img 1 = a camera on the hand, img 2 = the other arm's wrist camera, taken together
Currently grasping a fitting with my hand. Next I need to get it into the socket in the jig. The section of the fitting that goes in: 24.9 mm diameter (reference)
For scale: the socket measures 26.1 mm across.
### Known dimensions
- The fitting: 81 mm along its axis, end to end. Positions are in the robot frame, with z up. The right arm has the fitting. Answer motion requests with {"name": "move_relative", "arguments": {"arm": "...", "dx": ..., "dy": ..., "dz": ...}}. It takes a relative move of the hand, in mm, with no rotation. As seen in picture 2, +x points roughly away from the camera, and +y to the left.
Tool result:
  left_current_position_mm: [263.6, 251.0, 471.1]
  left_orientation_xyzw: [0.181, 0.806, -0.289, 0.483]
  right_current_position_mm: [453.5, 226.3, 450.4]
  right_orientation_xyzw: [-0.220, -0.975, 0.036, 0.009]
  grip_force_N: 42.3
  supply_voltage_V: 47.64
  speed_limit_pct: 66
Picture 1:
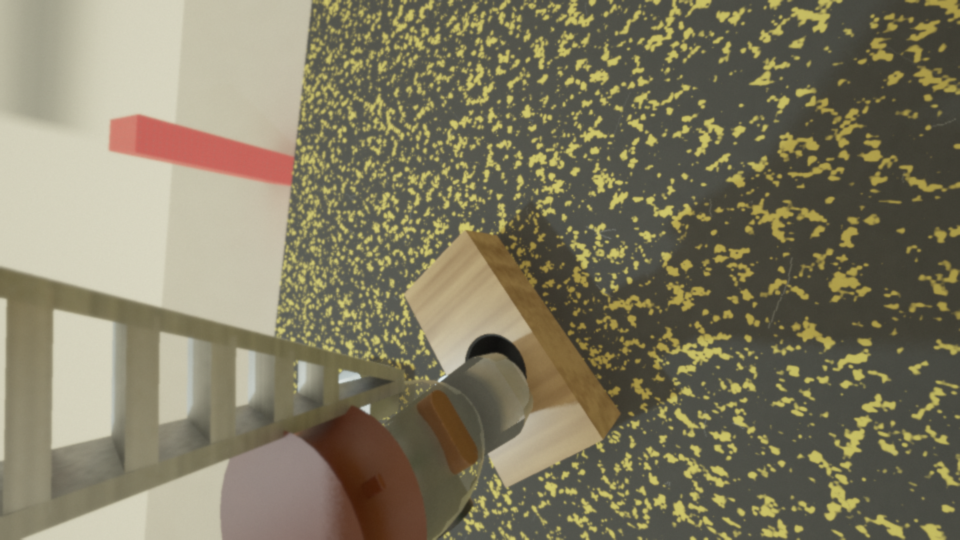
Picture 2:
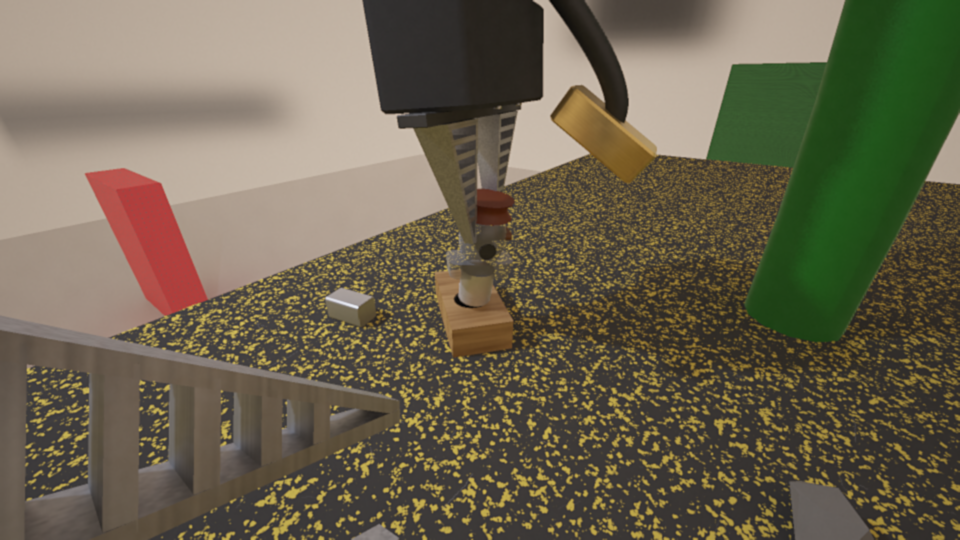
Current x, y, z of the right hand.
[453.5, 226.3, 450.4]

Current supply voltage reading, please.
47.64 V
